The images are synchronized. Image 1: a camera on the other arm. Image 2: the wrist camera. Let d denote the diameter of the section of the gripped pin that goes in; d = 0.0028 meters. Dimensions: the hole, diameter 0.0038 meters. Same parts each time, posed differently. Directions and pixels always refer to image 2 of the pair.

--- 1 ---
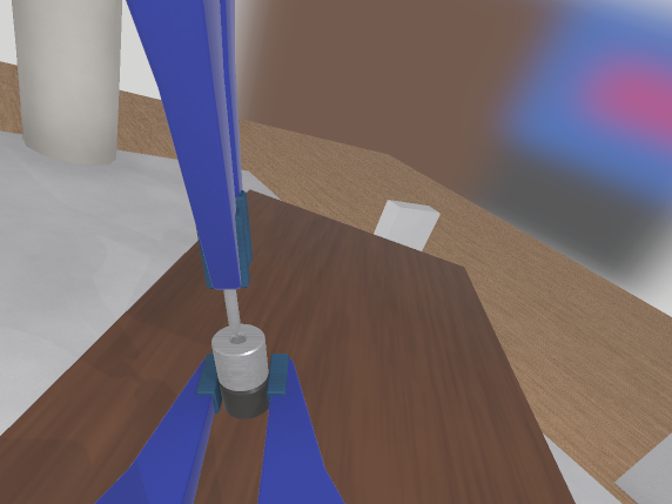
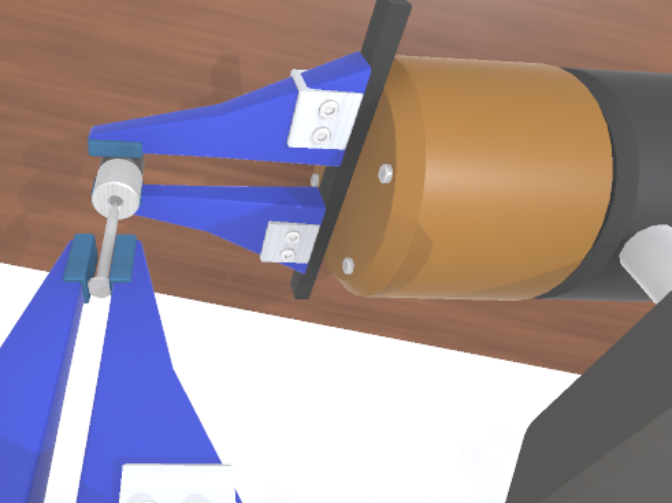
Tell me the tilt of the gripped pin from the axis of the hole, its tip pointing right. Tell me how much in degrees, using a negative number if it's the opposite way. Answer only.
0
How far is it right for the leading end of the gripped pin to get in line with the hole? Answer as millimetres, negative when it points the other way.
-0.1
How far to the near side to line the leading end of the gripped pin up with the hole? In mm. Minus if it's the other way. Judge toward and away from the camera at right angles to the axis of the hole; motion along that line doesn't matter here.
0.3

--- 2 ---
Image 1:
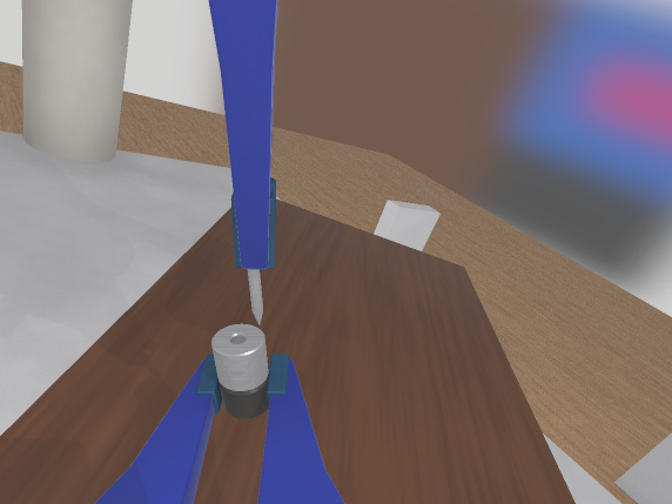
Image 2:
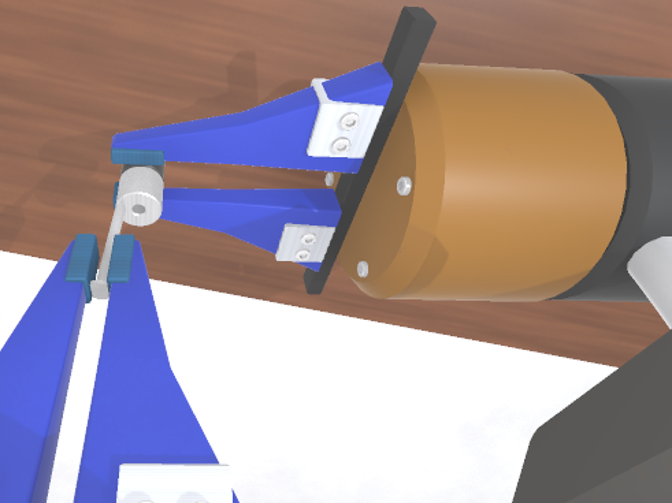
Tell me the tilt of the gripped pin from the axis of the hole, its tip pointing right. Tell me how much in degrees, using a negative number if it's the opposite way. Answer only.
4
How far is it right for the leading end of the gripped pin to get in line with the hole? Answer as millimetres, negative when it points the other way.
4.8
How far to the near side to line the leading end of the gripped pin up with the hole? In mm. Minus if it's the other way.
-4.5

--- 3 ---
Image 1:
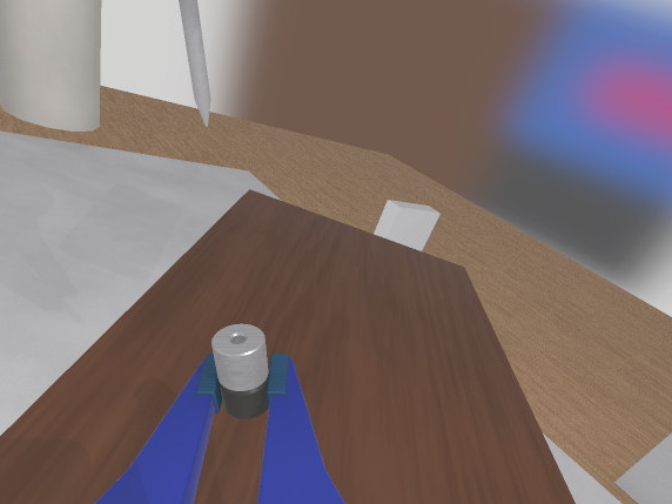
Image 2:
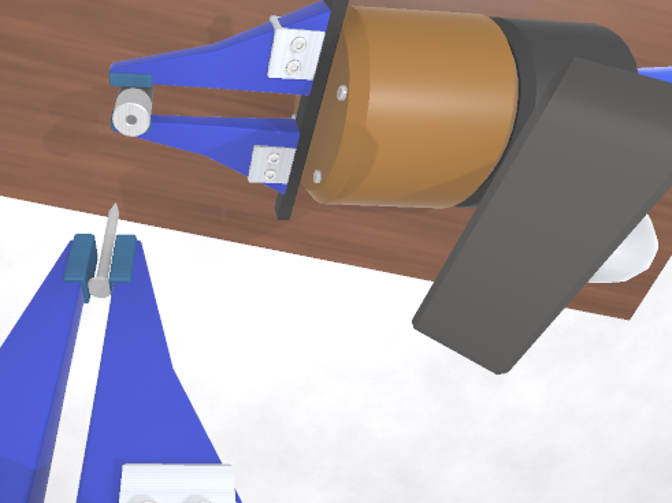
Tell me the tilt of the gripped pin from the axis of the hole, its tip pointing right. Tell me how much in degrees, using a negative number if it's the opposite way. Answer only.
0
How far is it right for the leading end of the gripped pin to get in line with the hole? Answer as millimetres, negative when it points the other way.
0.0
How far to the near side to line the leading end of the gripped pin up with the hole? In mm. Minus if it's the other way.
0.0

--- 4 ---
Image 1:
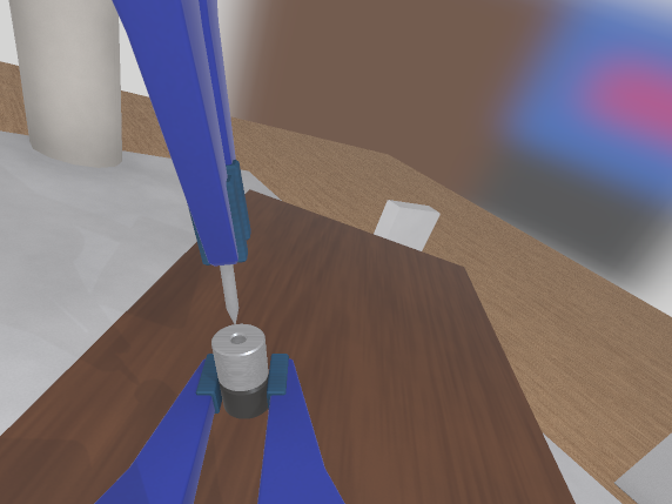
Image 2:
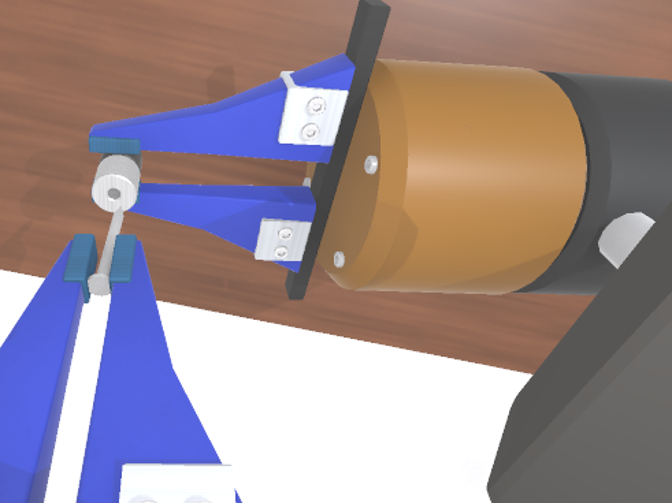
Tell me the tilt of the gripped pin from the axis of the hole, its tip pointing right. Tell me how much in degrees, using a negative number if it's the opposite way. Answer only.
2
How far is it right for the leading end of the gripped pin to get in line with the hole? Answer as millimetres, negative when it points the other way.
-2.6
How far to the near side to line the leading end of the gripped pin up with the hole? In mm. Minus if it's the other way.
-0.9

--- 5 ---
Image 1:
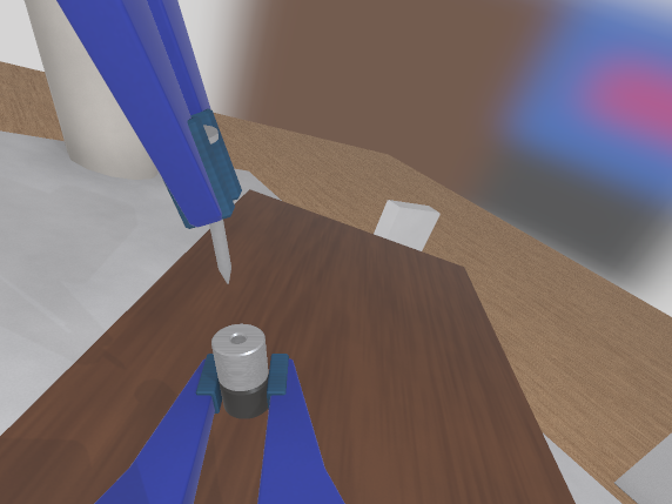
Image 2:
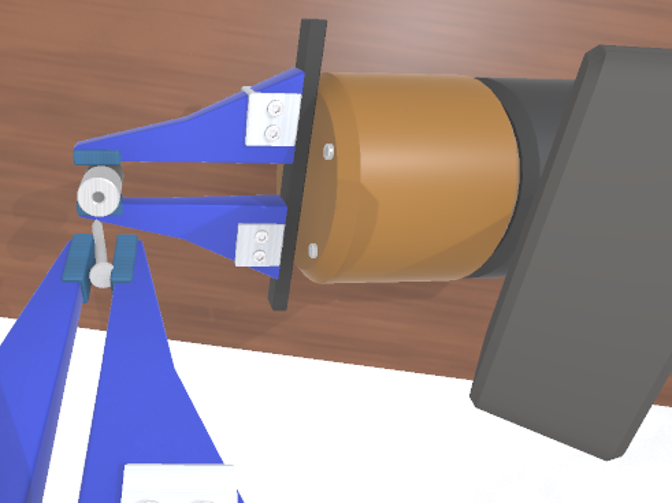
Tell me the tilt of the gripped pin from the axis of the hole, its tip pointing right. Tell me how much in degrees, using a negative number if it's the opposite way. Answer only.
-9
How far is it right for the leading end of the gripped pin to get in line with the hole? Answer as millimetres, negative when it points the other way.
-1.2

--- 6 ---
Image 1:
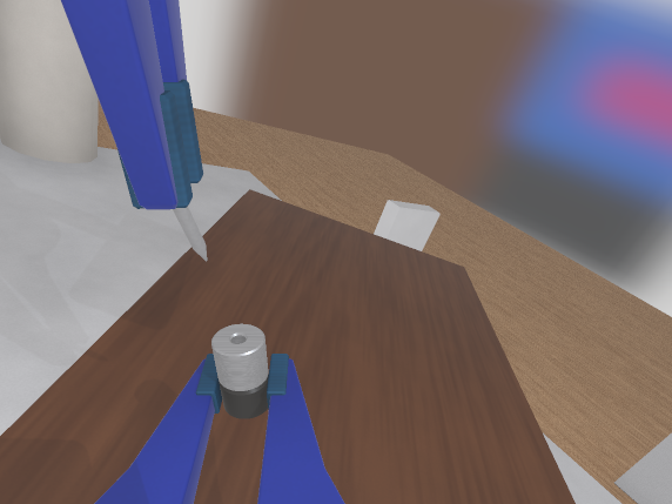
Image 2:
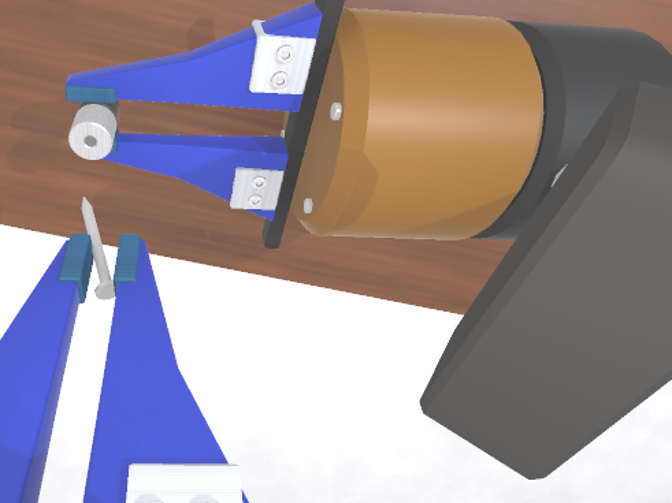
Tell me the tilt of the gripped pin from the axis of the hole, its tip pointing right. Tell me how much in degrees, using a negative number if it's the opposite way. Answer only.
-20
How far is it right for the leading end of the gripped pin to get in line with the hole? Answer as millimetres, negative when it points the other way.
-2.5
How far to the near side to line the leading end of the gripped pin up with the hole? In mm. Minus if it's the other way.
3.5
